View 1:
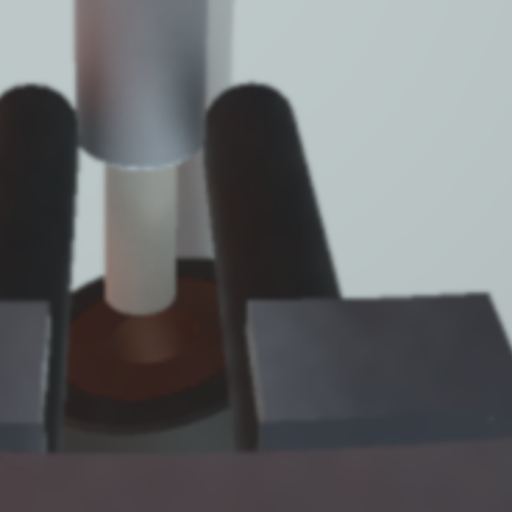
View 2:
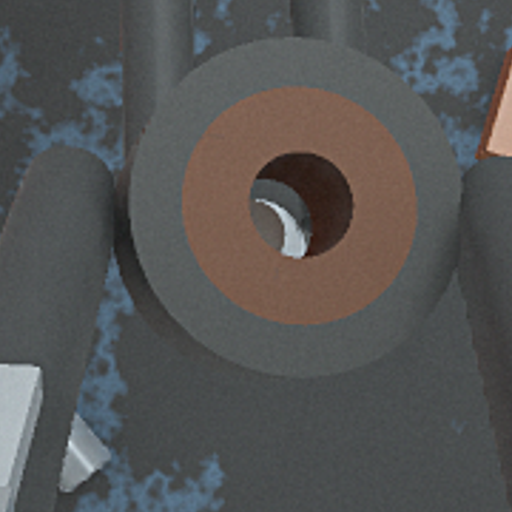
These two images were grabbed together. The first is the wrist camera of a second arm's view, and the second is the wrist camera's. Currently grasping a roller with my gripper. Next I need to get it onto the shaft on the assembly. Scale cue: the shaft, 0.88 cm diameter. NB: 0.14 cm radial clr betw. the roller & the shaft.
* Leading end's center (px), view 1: [153, 335]
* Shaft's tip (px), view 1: [139, 294]
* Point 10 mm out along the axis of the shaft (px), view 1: [139, 356]
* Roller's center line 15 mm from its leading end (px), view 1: [176, 420]
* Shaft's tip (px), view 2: [250, 233]
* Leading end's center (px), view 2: [264, 226]
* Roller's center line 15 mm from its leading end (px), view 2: [294, 208]
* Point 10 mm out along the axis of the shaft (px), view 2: [249, 224]
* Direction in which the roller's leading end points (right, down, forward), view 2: [-0.21, 0.31, 0.93]
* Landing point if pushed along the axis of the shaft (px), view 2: [264, 232]
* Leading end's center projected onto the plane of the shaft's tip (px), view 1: [154, 294]
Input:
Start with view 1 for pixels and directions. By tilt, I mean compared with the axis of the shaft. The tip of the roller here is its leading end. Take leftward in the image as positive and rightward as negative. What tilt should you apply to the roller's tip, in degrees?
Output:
-12°
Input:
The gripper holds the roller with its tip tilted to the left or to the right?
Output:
The tip is tilted to the left.
